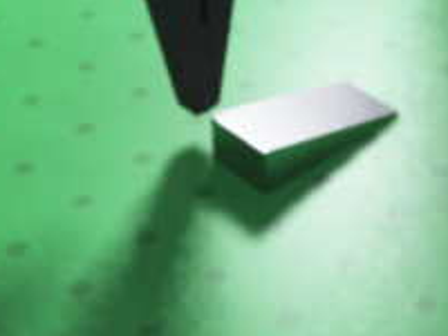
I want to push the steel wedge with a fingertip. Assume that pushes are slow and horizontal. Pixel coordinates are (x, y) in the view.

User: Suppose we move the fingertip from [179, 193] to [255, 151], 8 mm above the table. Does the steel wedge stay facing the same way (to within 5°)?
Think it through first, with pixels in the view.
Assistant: In the view, it goes mostly right.
The center of mass is at [291, 132].
The push's line passes through the center of mass.
Pushing right, through the center of mass, slides it with almost no turn.
Answer: Yes.
